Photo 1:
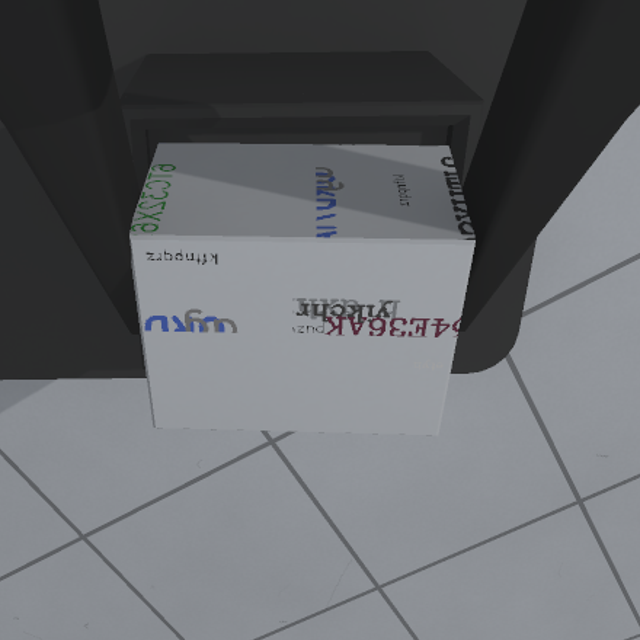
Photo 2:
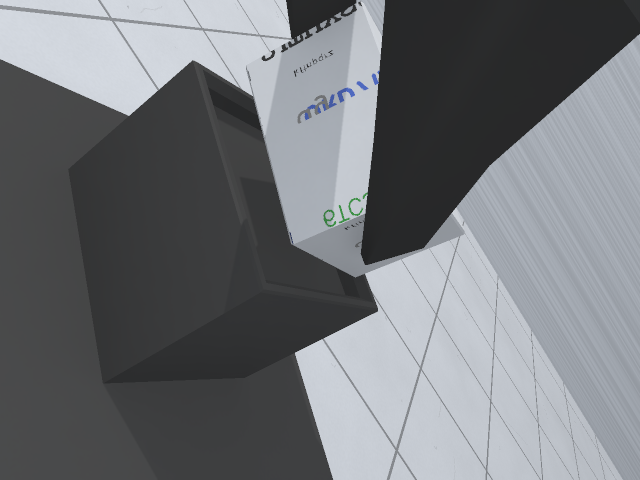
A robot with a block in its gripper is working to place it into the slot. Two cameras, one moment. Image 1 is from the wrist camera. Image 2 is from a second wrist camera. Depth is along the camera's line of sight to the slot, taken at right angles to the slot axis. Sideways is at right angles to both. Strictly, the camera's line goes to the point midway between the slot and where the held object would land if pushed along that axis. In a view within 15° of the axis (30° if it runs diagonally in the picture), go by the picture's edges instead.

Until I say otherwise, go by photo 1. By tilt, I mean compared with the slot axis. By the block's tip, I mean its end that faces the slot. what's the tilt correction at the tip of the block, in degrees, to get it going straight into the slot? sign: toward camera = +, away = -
-8.3°
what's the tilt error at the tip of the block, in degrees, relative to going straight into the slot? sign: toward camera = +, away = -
+8.3°
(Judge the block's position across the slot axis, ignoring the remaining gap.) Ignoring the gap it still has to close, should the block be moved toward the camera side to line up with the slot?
No
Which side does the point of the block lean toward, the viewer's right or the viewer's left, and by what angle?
The viewer's right, 5.1°
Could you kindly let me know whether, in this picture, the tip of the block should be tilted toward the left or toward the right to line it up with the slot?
The tip should be tilted toward the left.
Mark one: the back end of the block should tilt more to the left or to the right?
right
